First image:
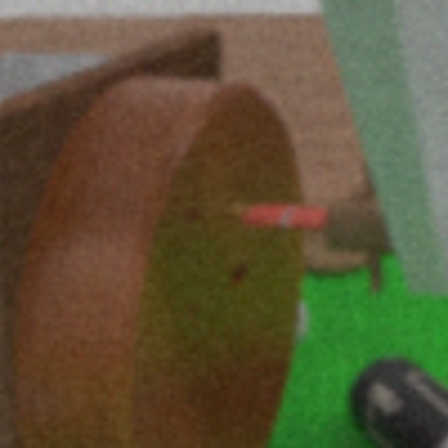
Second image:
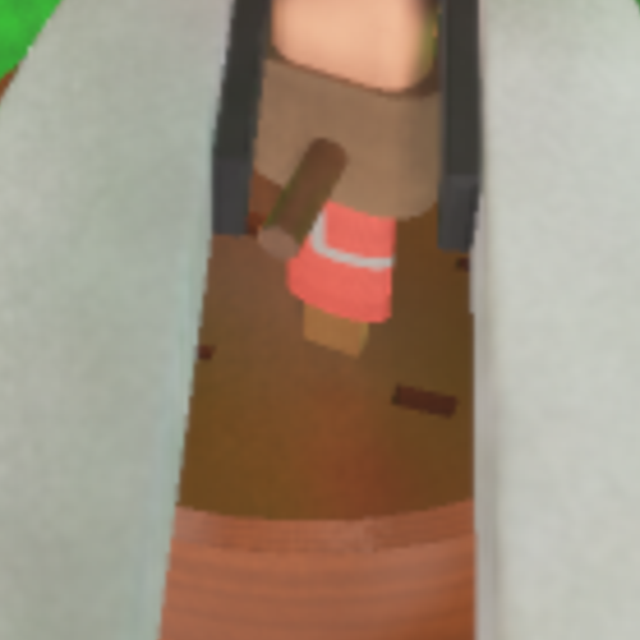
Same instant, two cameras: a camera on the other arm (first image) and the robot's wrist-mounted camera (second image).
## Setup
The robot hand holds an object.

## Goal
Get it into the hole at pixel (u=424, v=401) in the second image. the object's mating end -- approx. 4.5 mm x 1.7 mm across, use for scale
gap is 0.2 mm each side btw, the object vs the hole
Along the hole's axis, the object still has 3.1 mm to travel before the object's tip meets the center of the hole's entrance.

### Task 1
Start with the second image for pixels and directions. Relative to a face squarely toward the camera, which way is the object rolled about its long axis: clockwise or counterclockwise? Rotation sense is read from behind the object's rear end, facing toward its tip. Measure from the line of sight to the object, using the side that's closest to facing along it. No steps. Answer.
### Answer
clockwise
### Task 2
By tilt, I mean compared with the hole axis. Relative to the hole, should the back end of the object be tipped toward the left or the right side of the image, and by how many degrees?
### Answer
Toward the left side, 6 degrees
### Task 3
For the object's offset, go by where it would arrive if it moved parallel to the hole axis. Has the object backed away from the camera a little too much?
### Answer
Yes
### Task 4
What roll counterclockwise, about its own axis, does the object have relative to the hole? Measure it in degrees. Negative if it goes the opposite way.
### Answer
-3
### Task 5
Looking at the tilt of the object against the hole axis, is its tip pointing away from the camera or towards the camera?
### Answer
away
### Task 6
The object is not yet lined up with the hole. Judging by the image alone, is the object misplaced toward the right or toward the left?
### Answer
Toward the left
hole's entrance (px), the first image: [192, 215]
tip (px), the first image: [229, 213]
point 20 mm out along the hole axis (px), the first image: [319, 229]
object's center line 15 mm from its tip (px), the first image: [317, 218]
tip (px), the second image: [335, 340]
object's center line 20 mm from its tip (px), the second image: [345, 161]
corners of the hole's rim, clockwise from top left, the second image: [397, 384], [459, 397], [452, 418], [389, 404]
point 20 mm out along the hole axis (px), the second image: [412, 200]
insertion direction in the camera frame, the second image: [0.09, 0.85, 0.53]
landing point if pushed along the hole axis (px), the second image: [337, 368]
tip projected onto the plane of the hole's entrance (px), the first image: [211, 211]
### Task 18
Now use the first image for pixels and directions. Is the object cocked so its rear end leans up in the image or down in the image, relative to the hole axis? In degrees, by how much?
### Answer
2° up
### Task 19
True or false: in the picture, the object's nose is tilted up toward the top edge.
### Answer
False
